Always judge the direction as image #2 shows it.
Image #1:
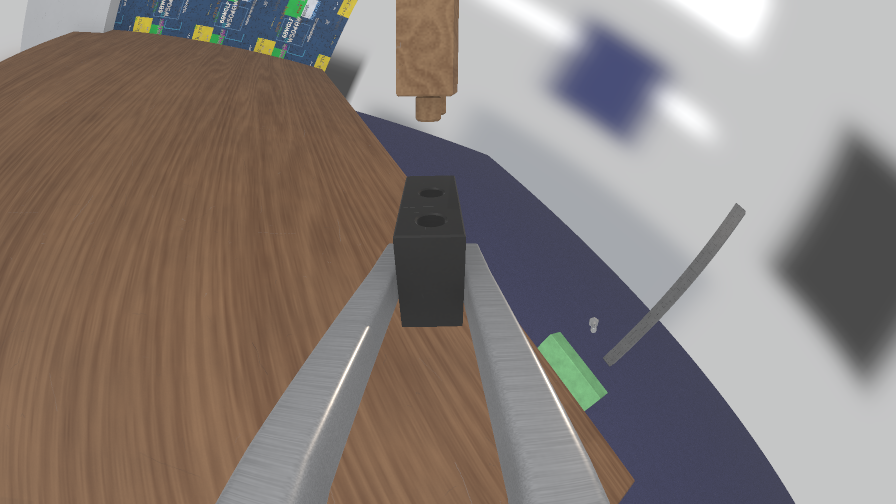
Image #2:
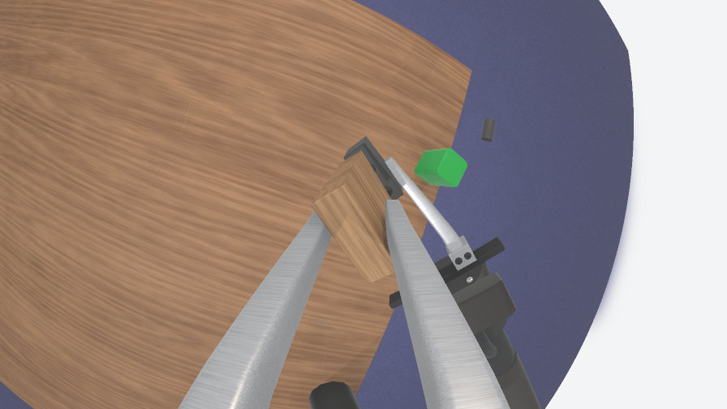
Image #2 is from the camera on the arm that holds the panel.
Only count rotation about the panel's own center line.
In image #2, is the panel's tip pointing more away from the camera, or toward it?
Away

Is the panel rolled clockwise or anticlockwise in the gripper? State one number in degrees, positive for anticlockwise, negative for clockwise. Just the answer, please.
30.4

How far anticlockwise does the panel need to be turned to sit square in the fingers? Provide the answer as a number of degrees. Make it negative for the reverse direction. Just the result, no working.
-30.4
